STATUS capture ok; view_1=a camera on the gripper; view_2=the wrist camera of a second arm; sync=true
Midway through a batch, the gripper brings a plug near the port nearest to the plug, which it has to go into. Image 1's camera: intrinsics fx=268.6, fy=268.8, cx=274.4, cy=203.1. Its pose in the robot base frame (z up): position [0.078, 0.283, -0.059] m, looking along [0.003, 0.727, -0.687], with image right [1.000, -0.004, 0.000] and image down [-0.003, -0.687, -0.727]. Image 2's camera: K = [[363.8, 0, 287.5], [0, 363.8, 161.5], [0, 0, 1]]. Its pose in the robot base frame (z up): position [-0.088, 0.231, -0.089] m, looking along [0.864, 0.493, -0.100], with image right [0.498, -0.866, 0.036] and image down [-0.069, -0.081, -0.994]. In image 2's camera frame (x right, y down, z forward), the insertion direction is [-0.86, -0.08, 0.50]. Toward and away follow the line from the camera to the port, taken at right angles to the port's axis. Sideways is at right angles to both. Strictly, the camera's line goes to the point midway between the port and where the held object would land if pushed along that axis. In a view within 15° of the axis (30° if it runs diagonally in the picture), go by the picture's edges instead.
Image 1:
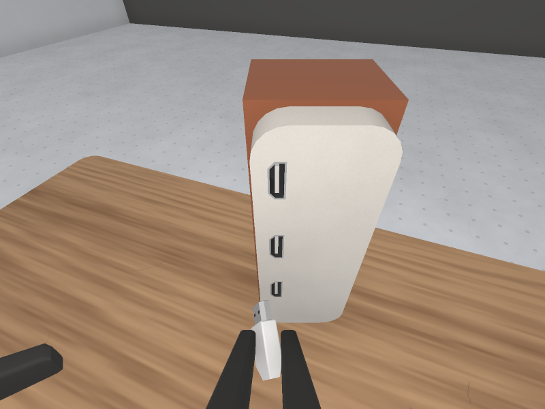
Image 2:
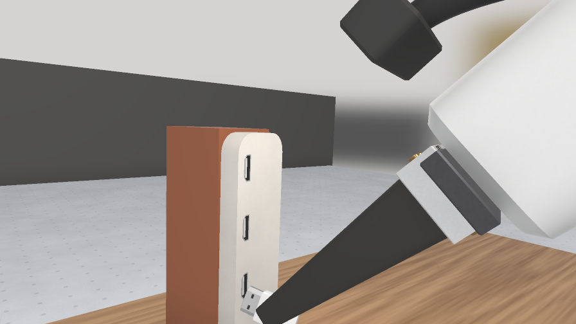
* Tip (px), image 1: (259, 304)
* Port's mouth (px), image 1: (276, 289)
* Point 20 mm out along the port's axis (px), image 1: (276, 330)
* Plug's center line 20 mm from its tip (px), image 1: (266, 349)
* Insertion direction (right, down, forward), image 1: [0.00, -0.69, 0.73]
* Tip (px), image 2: (245, 298)
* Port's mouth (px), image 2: (244, 286)
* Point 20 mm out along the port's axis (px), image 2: (273, 295)
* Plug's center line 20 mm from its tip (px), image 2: (277, 313)
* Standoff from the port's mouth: 6.7 mm
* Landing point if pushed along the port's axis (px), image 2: (235, 294)
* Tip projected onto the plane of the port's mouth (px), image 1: (260, 291)

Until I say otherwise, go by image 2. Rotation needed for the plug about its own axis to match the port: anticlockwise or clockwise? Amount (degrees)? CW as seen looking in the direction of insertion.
20 degrees anticlockwise

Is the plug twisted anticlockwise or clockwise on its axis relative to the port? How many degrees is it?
20 degrees clockwise

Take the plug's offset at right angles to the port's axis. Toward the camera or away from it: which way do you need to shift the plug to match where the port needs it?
Away

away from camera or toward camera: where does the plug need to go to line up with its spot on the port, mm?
away from camera, 5.9 mm

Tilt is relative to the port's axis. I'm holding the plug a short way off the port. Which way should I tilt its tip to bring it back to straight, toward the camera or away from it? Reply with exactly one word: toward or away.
away

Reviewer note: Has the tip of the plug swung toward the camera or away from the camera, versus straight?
The tip has swung 16° toward the camera.

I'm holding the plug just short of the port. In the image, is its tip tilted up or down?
Up

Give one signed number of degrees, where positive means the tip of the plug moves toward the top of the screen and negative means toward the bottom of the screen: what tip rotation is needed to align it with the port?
-6

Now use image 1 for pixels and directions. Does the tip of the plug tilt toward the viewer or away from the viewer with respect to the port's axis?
Toward

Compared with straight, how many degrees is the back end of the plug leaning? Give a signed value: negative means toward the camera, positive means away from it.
+14°
